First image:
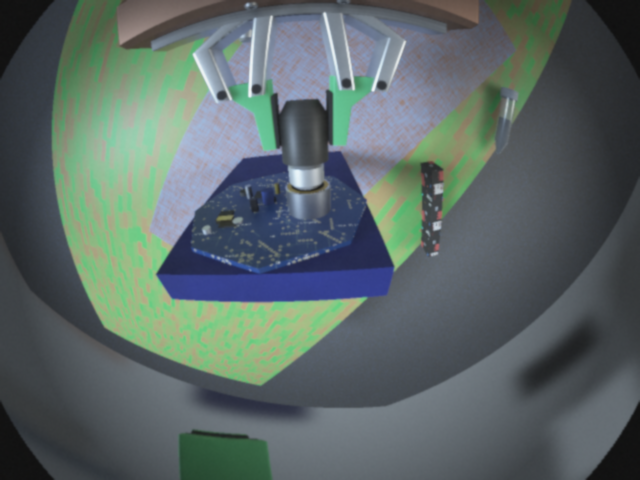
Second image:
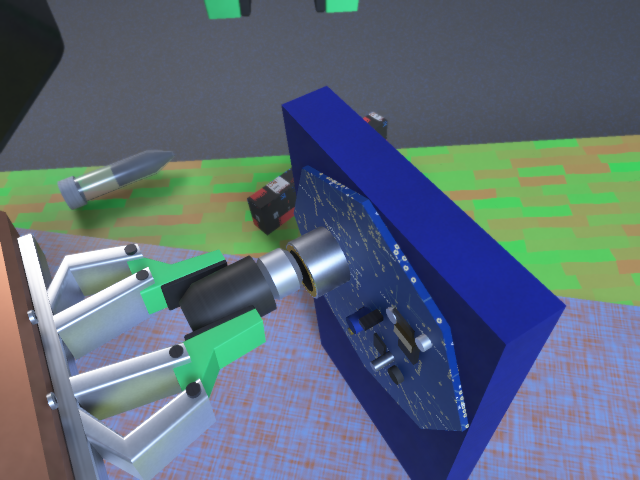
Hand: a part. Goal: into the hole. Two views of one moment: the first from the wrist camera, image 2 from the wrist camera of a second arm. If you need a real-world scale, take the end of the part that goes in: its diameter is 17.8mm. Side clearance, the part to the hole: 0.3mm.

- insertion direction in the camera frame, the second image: [0.86, -0.44, 0.26]
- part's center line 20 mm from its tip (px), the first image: (304, 148)
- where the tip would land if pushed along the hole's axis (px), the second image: (300, 262)
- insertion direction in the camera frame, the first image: [0.03, 0.80, 0.60]
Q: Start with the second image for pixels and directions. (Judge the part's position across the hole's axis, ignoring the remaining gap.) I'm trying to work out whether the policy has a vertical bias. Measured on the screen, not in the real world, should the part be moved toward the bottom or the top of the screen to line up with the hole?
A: Bottom
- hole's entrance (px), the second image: (301, 270)
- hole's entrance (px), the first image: (307, 184)
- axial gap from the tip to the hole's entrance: 2.3 mm
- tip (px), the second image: (294, 265)
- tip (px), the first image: (307, 184)
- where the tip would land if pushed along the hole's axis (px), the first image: (307, 188)
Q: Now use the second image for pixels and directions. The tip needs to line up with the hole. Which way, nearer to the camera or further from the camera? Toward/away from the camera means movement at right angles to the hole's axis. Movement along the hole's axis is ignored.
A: further
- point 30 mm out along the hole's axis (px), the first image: (304, 131)
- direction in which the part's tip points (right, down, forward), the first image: [0.03, 0.80, 0.60]
